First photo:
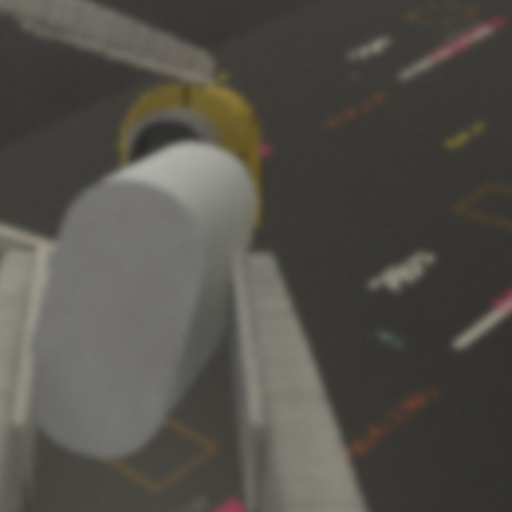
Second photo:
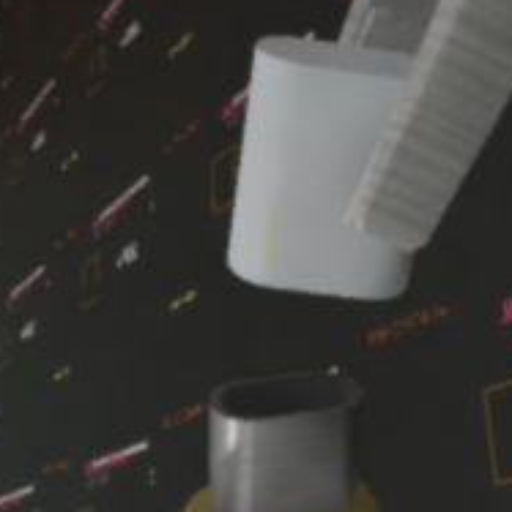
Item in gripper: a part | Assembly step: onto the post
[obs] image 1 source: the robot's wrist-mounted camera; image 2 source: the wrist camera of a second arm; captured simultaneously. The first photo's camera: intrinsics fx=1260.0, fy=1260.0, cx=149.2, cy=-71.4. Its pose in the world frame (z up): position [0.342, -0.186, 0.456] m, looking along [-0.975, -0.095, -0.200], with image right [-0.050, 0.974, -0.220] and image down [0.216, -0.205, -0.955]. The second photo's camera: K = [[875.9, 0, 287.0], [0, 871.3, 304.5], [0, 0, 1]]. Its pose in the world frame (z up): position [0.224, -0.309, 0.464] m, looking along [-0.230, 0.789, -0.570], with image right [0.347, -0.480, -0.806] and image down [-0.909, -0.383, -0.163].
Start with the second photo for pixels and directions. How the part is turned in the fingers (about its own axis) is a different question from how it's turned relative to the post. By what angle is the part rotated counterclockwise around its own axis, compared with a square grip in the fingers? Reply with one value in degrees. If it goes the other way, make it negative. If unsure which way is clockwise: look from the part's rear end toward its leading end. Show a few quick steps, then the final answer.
Across its leading end, its midline runs from x=228, y=259 to x=404, y=281
Square in the fingers, that would run from x=230, y=270 to x=398, y=270
So it's rolled about 15° clockwise
Final answer: -15
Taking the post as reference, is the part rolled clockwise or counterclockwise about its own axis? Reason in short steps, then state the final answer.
Across its leading end, its midline runs from x=228, y=259 to x=404, y=281
Matched to the post, that would run from x=231, y=272 to x=397, y=268
So it's rolled about 18° clockwise
Final answer: clockwise
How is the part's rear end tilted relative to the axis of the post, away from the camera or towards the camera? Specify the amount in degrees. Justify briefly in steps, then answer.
If it were straight, the part would be seen about 68° from end-on
It's seen about 63° from end-on
Its rear end leans 68 - 63 = 5° towards the camera, so its leading end points away from the camera
Final answer: towards, 5°
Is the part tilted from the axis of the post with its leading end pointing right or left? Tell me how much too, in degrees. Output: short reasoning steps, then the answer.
Leading end at x=317, y=270
30 mm back along its center line: x=353, y=76
If it were straight, that would be at x=329, y=70
The difference has a component of 24.3 px right
At about 7.34 px/mm, that's 24.3 / 7.34 = 3.3 mm
Its rear end leans asin(3.3 / 30) = 6° that way, so its leading end points left
Final answer: left, 6°
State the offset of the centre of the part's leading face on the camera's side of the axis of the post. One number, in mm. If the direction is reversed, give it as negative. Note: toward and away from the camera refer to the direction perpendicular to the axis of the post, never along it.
-5.3
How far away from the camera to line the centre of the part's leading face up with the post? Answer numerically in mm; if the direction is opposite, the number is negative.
-5.3
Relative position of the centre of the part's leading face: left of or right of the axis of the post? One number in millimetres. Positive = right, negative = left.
3.5
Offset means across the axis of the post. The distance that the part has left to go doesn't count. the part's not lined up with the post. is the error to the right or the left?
to the right
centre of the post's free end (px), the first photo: x=169, y=198
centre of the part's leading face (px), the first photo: x=183, y=253
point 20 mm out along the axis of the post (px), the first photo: x=151, y=211
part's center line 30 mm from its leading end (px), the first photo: x=119, y=311
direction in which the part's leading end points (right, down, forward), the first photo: [0.24, 0.06, 0.97]
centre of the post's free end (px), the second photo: x=287, y=394
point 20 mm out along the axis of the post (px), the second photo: x=293, y=276
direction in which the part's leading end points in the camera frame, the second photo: [-0.15, 0.86, 0.49]
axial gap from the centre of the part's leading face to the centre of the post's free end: 19.0 mm
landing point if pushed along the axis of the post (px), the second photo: x=310, y=379
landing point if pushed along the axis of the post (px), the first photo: x=196, y=236
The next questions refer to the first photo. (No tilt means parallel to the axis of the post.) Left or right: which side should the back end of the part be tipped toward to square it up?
Right
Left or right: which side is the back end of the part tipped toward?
Left
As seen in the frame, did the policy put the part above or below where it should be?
Below
